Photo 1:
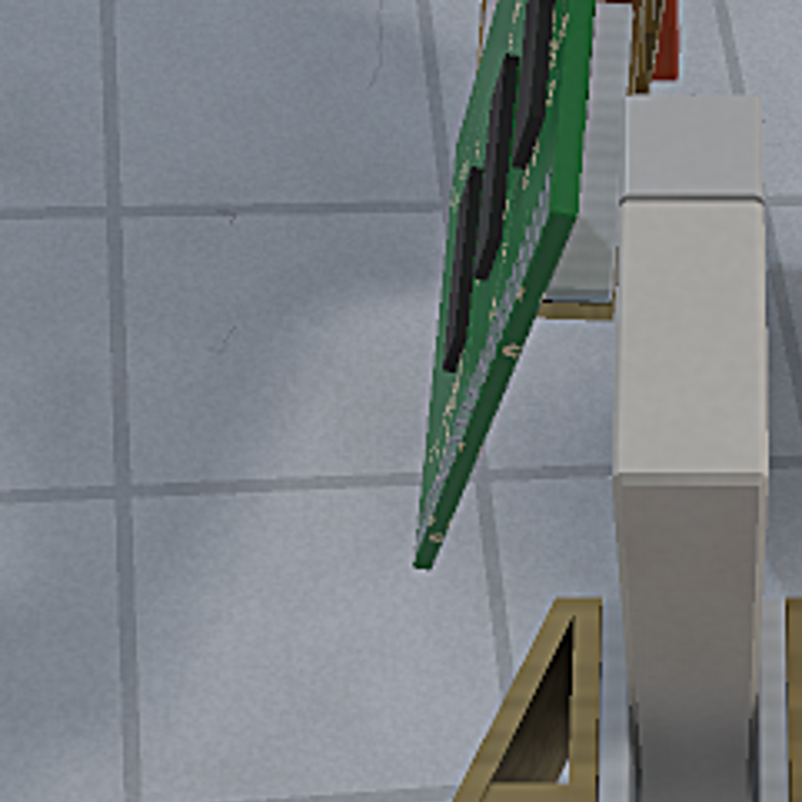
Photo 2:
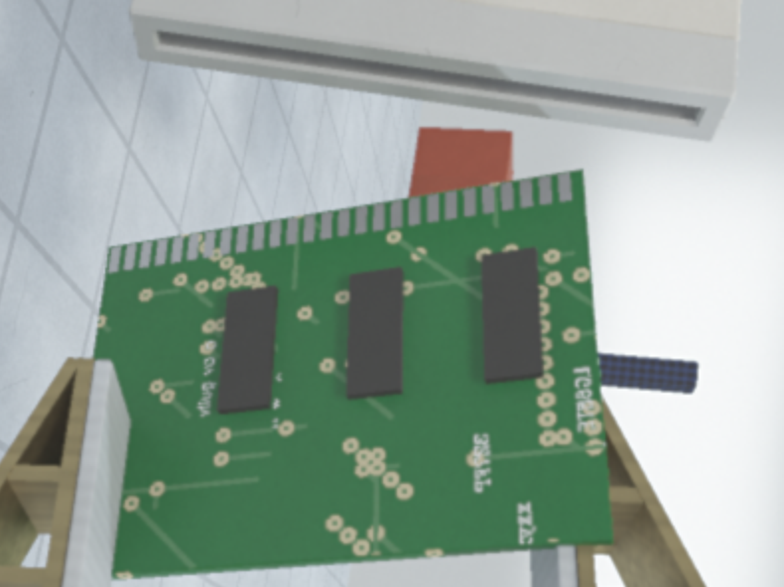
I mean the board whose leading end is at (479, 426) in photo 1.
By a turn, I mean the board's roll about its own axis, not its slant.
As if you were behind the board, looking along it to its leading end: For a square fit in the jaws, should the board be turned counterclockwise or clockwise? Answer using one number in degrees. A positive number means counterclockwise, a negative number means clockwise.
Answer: -17
